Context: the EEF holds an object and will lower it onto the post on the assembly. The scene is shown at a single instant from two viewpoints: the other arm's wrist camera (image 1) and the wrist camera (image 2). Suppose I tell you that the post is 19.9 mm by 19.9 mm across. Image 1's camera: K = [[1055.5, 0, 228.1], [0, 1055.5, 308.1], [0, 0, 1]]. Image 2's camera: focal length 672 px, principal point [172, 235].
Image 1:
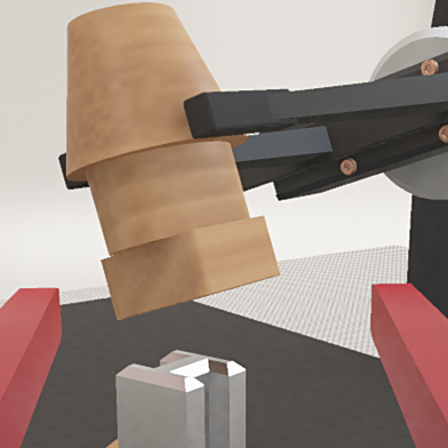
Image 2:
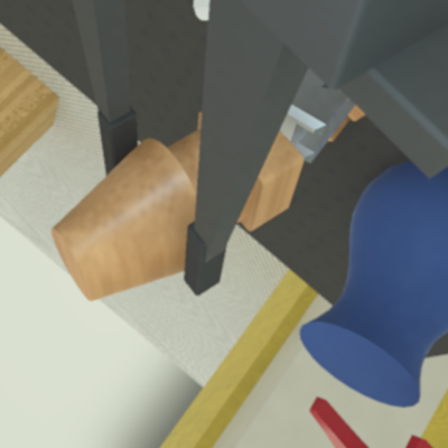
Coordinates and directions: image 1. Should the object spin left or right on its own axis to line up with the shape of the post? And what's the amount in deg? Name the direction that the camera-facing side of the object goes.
1° left
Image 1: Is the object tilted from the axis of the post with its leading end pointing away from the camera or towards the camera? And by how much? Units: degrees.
12° towards
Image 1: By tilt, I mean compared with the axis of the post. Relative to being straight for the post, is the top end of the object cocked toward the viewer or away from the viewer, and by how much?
Away from the viewer, 12°
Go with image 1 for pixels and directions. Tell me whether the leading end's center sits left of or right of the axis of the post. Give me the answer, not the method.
Right
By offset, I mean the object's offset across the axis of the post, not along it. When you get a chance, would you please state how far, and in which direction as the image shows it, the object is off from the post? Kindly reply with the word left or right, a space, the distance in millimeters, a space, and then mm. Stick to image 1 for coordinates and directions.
right 4 mm
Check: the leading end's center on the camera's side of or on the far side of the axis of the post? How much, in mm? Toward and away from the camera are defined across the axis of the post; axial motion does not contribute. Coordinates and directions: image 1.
5 mm to the far side
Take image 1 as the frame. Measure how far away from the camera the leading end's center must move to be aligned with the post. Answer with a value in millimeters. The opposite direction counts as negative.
-5
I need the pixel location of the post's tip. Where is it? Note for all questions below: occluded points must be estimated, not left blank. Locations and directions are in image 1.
[180, 363]
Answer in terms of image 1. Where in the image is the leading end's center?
[199, 297]
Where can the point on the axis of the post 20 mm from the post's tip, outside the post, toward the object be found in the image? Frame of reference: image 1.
[179, 272]
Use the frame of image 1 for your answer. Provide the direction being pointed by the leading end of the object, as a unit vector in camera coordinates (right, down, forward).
[0.27, 0.96, 0.02]
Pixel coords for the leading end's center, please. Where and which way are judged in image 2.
[265, 150]
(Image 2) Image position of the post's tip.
[285, 132]
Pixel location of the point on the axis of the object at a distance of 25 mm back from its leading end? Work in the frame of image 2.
[192, 194]
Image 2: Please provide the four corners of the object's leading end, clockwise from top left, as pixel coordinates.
[240, 86], [305, 157], [288, 210], [231, 145]
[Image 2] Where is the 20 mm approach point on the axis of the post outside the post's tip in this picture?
[248, 178]
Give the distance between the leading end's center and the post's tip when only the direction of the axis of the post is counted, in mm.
13
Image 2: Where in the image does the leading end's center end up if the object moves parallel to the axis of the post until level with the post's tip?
[290, 119]
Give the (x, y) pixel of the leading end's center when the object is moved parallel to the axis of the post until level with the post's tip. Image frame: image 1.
[200, 357]
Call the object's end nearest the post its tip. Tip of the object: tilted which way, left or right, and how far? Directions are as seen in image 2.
18° to the right
